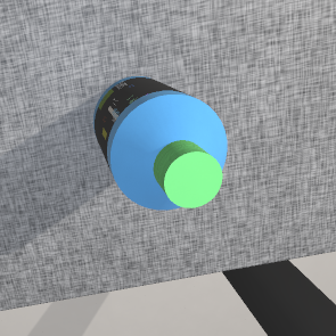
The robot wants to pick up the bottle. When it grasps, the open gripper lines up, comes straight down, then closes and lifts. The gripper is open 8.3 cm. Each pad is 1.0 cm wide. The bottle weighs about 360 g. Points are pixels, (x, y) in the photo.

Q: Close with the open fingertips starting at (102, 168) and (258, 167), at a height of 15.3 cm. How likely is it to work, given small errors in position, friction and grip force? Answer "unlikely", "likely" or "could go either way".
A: likely
